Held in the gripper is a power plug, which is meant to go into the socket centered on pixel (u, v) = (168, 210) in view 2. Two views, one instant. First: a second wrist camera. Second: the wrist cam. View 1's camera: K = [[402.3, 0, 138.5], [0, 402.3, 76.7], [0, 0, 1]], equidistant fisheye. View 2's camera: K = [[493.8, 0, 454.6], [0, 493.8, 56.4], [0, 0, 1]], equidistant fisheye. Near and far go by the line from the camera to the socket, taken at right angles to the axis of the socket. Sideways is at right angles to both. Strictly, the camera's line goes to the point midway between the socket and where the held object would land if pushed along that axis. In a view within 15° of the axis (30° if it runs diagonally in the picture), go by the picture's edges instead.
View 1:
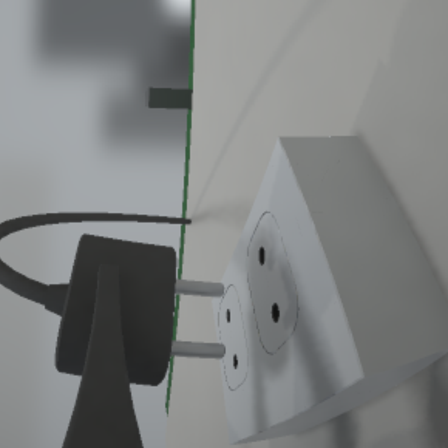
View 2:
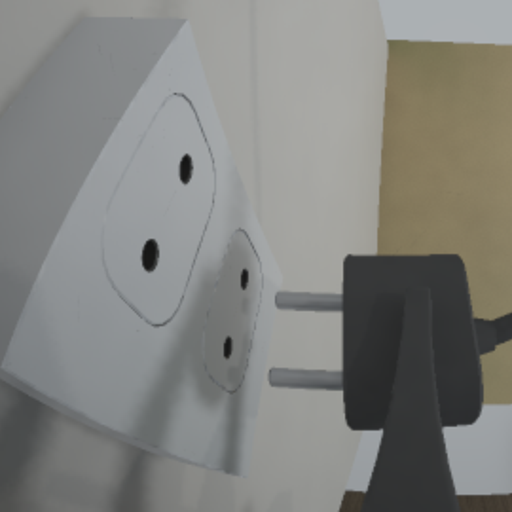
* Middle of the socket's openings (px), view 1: [231, 338]
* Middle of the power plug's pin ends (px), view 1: [223, 319]
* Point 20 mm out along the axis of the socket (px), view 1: [176, 341]
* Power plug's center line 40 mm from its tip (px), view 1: [77, 302]
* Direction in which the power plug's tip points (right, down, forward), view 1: [0.99, 0.16, -0.01]
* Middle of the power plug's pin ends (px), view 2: [273, 337]
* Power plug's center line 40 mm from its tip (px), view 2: [456, 338]
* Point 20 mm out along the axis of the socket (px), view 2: [273, 224]
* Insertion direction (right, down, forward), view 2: [-1.00, -0.04, -0.04]
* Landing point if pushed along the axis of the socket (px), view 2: [220, 328]
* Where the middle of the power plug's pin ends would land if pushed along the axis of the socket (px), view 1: [266, 316]

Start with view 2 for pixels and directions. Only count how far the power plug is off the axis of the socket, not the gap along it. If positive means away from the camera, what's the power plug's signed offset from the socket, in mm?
+30.2 mm

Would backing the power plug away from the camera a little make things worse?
Yes

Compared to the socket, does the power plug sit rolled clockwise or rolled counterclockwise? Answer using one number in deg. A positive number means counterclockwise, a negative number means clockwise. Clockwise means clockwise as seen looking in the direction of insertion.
-2.4

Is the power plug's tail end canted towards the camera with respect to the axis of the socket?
No

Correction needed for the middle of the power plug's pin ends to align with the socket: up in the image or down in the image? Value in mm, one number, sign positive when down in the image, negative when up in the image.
-21.5

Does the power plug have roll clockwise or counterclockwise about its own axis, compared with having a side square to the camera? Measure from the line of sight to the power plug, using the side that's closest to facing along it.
Clockwise

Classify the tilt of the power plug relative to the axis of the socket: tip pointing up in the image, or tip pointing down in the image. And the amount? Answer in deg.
Down, 3.8 degrees

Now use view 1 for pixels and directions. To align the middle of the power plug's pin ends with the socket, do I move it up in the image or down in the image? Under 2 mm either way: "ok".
Down

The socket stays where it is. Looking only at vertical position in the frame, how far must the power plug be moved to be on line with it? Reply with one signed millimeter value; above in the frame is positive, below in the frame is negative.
-6.3 mm
